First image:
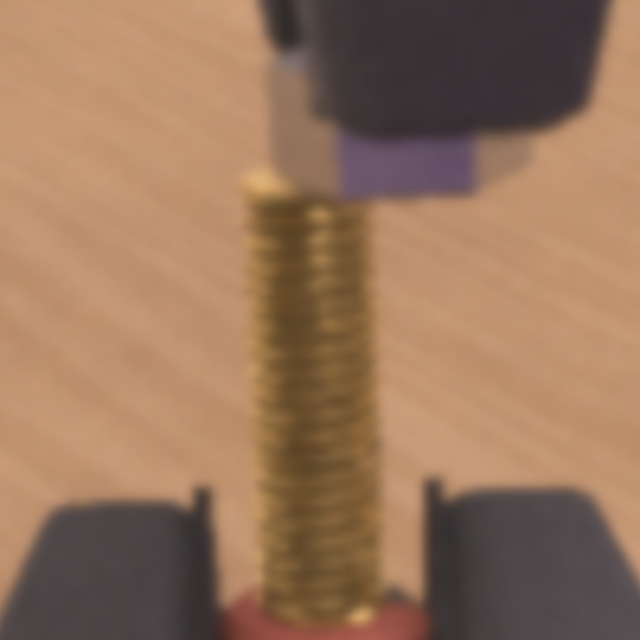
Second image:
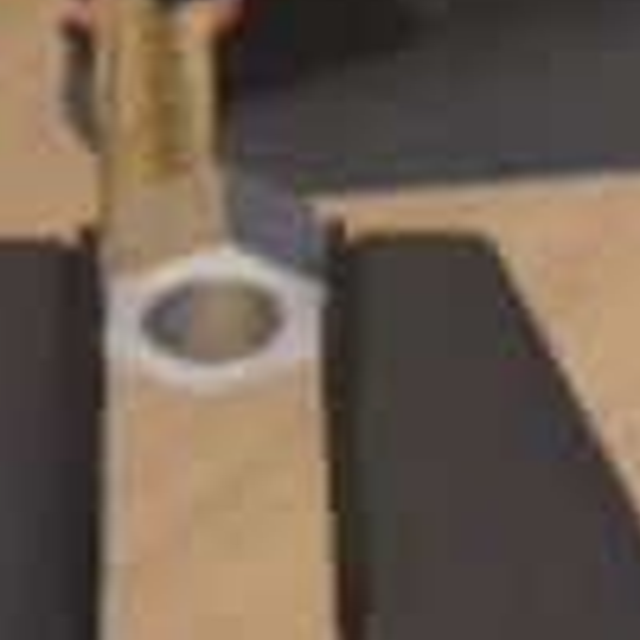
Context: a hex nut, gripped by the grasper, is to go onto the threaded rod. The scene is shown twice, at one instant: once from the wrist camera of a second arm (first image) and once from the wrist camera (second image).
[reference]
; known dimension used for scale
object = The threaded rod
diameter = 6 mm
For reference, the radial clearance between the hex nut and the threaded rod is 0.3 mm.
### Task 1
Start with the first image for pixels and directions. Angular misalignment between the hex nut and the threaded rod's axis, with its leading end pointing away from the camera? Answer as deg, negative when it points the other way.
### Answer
2.2

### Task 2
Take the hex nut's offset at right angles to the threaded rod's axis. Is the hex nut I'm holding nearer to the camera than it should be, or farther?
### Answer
It's nearer than it should be.

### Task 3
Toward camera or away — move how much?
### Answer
2.1 mm away from the camera.

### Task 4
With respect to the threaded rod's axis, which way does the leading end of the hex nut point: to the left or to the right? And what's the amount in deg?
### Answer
1.0 deg right
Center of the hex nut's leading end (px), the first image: (403, 174)
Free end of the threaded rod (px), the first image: (307, 176)
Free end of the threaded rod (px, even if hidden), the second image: (152, 280)
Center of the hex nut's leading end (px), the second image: (207, 234)
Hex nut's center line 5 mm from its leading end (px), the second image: (212, 319)
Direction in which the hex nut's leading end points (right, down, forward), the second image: [-0.03, -0.74, 0.68]
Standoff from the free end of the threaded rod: 0.4 mm
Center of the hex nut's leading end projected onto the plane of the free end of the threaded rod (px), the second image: (207, 228)
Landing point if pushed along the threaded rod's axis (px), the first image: (403, 183)

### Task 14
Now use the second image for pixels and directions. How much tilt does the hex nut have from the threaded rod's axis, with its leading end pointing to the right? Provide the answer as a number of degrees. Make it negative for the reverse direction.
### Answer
-2.1

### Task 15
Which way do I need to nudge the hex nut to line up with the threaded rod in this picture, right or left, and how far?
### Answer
Left, 2.6 mm

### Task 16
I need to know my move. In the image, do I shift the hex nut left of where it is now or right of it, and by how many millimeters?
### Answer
Left of it, 2.6 mm
